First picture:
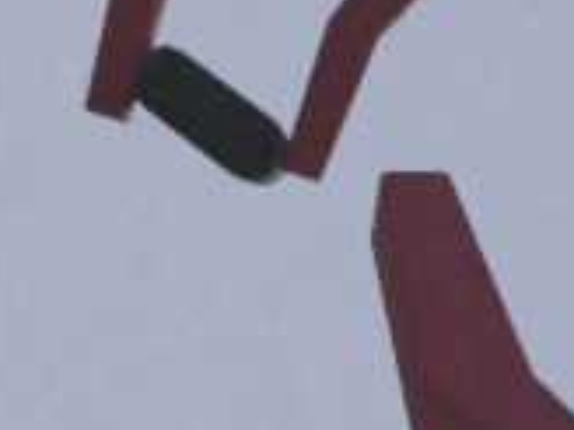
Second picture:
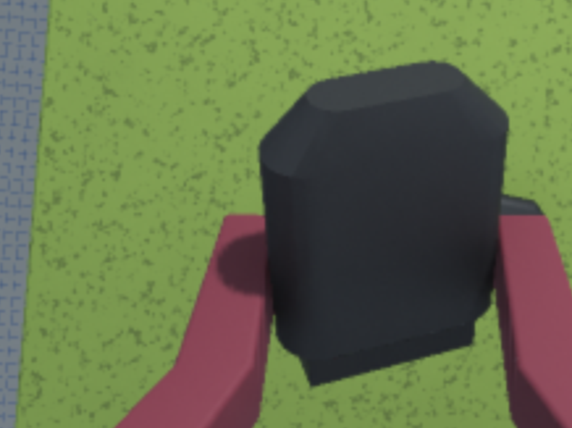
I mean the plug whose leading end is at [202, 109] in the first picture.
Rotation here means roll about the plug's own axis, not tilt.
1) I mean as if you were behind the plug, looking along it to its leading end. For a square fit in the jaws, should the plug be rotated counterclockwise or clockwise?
clockwise
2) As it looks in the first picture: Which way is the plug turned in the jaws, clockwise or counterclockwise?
clockwise
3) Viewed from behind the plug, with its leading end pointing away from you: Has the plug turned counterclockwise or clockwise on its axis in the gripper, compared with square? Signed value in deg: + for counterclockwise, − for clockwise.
20
